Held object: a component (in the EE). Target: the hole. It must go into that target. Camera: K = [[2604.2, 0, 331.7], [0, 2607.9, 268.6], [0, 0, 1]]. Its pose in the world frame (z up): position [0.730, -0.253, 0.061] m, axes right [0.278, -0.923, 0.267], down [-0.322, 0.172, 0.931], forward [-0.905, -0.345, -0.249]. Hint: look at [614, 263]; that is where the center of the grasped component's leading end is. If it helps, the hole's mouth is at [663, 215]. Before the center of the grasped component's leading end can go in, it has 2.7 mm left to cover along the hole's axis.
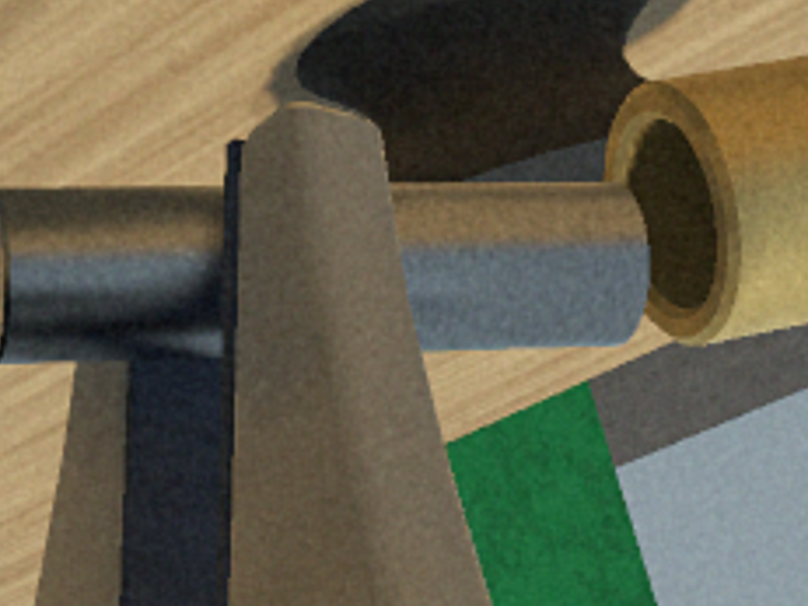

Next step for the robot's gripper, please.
Swing the component's tail end 9 degrees toward the bottom of the picture, pivoting on its leading end. Shift the component 1.6 mm toward the top of the picture. Then push it straight in.
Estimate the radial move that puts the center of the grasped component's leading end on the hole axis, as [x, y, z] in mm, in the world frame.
[0.3, 0.0, -1.6]
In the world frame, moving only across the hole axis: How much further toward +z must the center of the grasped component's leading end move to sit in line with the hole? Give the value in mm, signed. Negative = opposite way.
-1.6
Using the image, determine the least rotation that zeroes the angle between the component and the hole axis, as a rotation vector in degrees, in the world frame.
[9, 0, 0]
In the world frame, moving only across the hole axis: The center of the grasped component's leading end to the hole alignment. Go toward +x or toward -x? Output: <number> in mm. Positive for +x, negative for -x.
0.3
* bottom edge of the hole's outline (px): [681, 310]
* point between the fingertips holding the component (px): [225, 191]
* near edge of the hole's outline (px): [708, 206]
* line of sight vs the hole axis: 63 degrees
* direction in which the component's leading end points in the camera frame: [0.95, -0.02, 0.31]
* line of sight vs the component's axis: 66 degrees
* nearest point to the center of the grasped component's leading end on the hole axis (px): [606, 226]
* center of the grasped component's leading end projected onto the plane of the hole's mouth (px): [671, 252]
